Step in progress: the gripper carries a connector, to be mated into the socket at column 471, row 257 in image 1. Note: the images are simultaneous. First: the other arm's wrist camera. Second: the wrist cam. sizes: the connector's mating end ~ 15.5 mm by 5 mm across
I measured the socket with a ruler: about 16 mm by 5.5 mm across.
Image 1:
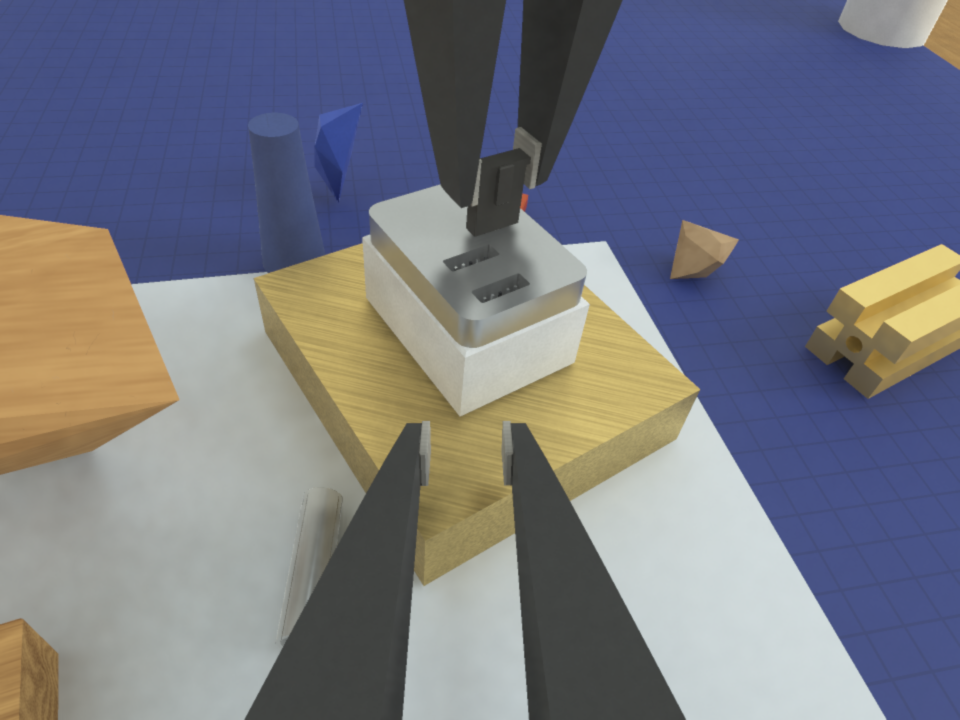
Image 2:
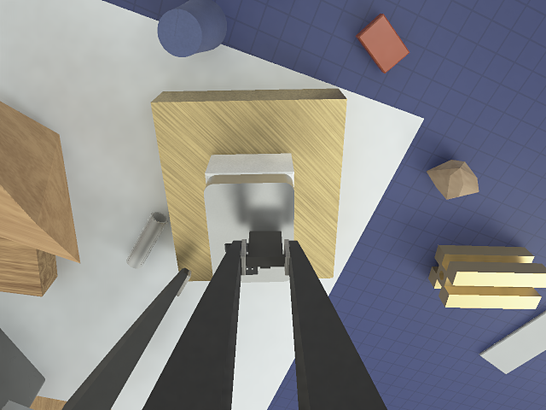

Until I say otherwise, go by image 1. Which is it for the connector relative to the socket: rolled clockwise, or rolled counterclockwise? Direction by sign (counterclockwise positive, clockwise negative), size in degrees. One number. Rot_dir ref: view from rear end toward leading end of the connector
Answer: -1.5

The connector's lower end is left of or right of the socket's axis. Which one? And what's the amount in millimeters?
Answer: right, 5.1 mm

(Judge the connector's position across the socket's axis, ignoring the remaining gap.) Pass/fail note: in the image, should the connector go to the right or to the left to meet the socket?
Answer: To the left

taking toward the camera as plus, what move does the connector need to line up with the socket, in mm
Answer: +13.9 mm
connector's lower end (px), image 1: (492, 225)
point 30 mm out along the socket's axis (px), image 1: (479, 161)
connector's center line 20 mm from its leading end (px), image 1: (498, 164)
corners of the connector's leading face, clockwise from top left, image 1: (465, 228), (509, 214), (518, 223), (474, 237)
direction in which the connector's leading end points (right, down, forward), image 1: [-0.08, 0.68, 0.73]
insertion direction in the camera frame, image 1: [-0.08, 0.68, 0.73]
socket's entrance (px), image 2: (240, 247)
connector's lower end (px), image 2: (265, 235)
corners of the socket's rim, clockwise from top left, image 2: (224, 243), (256, 242), (257, 251), (225, 252)
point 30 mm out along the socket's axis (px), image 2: (236, 287)
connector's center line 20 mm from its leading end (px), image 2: (265, 259)
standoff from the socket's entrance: 1.4 mm
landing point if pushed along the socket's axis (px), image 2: (265, 233)
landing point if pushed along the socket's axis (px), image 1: (491, 229)

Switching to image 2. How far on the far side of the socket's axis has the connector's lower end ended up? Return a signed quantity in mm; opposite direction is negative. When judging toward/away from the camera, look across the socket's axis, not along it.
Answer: -9.0

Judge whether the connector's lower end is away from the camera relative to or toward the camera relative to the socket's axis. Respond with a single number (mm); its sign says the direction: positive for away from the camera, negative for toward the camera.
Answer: -9.0
